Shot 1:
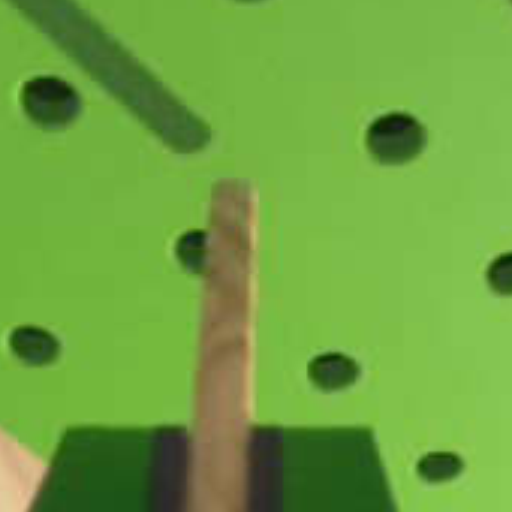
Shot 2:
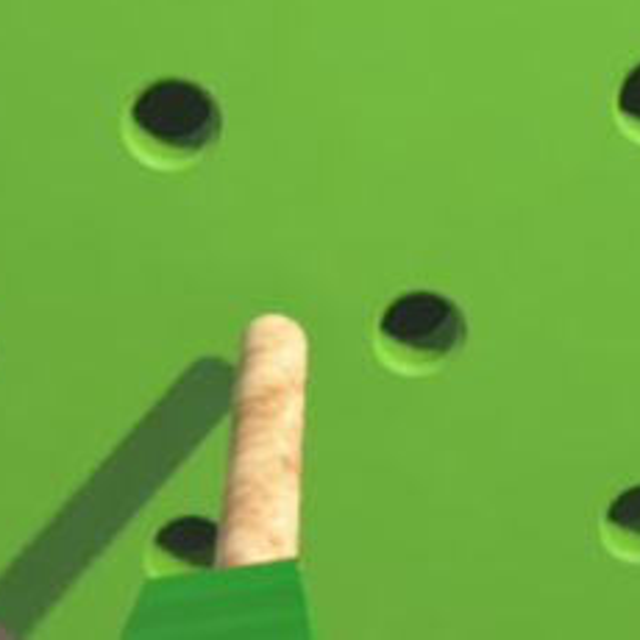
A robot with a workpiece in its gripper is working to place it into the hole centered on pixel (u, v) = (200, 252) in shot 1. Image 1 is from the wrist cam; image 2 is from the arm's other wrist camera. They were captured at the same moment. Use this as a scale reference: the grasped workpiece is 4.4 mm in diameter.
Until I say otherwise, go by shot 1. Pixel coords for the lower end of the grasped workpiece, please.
(232, 196)

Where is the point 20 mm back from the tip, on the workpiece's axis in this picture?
(225, 333)

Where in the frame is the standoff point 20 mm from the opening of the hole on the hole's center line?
(202, 401)

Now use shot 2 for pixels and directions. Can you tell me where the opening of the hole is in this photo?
(419, 333)

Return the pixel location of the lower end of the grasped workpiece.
(272, 344)

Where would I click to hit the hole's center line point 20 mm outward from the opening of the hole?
(464, 509)

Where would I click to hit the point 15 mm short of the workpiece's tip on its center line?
(260, 494)

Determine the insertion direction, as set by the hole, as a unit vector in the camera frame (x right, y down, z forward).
[-0.10, -0.26, 0.96]

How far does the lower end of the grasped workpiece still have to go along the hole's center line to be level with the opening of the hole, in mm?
3.3 mm

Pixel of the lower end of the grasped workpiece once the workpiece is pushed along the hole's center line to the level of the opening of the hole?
(269, 319)

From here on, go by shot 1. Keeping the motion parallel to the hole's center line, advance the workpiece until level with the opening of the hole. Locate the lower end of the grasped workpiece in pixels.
(232, 175)

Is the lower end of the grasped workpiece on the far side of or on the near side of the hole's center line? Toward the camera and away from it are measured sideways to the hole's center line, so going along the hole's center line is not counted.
Near side

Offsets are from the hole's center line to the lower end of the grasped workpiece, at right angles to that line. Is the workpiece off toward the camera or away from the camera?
toward the camera

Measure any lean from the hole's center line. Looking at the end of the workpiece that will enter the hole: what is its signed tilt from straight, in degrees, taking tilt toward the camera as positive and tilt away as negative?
-5.9°

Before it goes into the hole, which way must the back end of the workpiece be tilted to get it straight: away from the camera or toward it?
The back end must be tilted 5.9° away from the camera.

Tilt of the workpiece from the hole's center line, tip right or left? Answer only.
Right

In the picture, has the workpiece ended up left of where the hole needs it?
No

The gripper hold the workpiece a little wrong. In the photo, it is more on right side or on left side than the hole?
Right side
